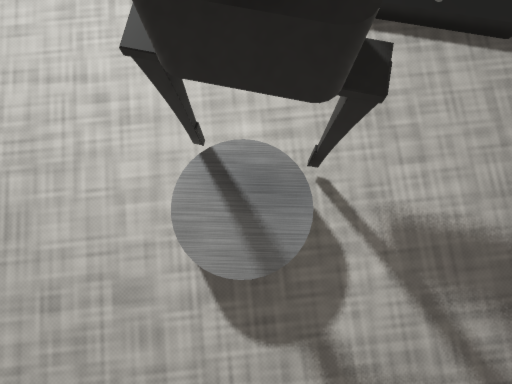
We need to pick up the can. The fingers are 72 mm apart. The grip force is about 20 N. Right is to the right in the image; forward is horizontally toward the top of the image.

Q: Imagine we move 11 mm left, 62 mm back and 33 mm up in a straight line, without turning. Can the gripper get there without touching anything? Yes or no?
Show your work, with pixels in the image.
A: Path of the gripper's tip: (255, 153) to (235, 239)
Height above the table: 9 mm to 42 mm
After 21 mm, a finger hits the can at (191, 160).
Answer: No
